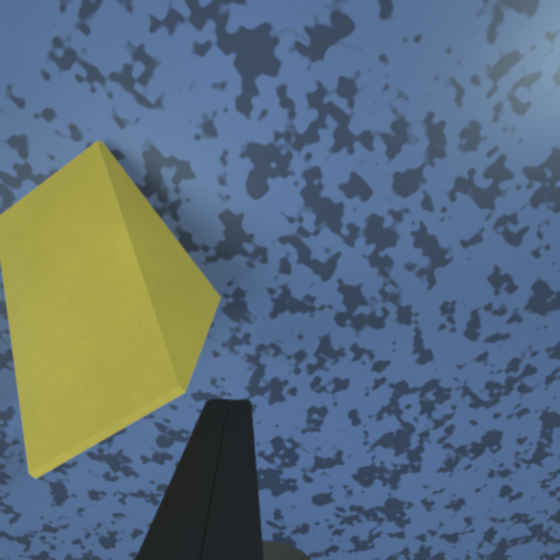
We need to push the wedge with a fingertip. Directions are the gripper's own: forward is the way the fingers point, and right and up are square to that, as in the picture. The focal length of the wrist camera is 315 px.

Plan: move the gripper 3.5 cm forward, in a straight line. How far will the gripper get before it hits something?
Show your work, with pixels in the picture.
Path of the gripper's tip: (229, 403) to (239, 343)
Height above the table: 2.5 cm to -1.0 cm
After 2.6 cm, a finger hits the table at (251, 360).
Answer: About 2.6 cm

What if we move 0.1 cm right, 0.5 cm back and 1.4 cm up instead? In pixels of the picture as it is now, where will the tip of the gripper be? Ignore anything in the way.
(231, 374)

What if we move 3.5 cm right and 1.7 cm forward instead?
(334, 372)

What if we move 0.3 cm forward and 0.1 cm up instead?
(230, 393)

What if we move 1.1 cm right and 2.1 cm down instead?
(264, 455)

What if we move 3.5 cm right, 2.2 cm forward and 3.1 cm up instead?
(340, 286)

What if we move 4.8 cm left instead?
(66, 402)

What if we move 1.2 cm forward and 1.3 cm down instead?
(235, 409)
